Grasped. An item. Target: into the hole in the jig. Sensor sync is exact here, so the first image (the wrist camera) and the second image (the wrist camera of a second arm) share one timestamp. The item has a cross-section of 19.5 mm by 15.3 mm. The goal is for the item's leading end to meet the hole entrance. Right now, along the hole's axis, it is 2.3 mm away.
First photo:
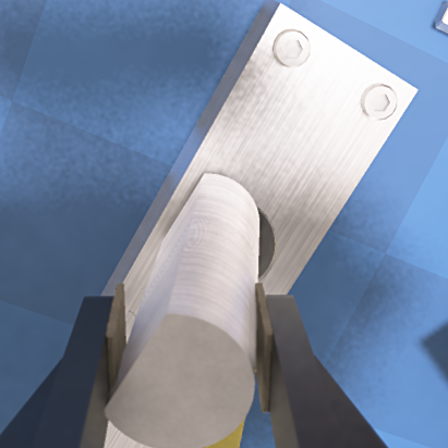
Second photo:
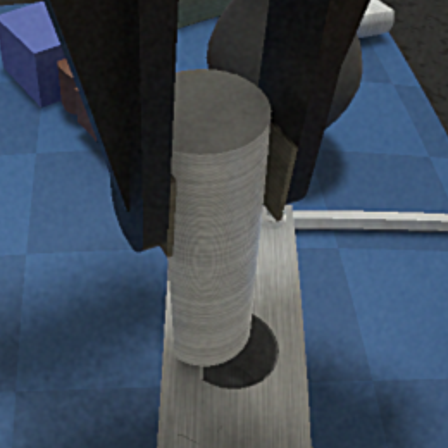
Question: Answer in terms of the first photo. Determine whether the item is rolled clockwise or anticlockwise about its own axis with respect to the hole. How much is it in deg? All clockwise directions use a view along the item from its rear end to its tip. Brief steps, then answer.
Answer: Across its tip, its midline runs from (173, 202) to (242, 242)
Matched to the hole, that would run from (173, 203) to (243, 241)
So it's rolled about 2° clockwise
So: Clockwise, 2°
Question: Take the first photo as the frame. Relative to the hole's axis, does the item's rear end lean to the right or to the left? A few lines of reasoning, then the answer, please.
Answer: Tip at (208, 222)
50 mm back along its center line: (181, 352)
If it were straight, that would be at (218, 346)
The difference has a component of 37.7 px to the left
At about 7.68 px/mm, that's 37.7 / 7.68 = 4.9 mm
Its rear end leans asin(4.9 / 50) = 6° that way, so its tip points to the right
So: Left
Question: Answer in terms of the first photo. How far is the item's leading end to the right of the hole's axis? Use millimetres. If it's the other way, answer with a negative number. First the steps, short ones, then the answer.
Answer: Tip at (208, 222), hole at (225, 246)
Gap along the axis ≈ 2.3 mm
Pushed straight in, it lands at (208, 218)
Its miss has a component of 14.3 px to the left
Scale that way ≈ 5.12 px/mm
Offset = 14.3 / 5.12 = 2.8 mm
So: -2.8
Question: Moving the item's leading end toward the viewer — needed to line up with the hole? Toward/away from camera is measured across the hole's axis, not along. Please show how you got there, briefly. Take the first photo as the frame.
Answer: The first photo: tip at (208, 222), hole at (225, 246)
The second photo: tip at (204, 325), hole at (230, 347)
Let g be the gap along the axis, d the offset away from the first photo's camera, and s the offset to the right in the first photo
s ≈ -2.8 mm
In the first photo it looks -5.0 mm out along the axis: 0.36 g + 0.93 d + 0.02 s = -5.0
In the second photo it looks 3.4 mm out along the axis: 0.57 g - 0.59 d + 0.58 s = 3.4
Solving: g = 2.4 mm, d = -6.2 mm
So: No
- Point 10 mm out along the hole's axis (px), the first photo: (228, 265)
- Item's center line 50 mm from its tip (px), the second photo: (202, 148)
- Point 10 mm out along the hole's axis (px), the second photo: (236, 318)
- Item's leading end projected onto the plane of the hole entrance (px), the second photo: (203, 331)
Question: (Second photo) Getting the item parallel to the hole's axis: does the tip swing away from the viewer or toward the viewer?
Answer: Toward
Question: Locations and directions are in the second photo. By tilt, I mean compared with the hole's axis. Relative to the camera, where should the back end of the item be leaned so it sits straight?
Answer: Away from the camera
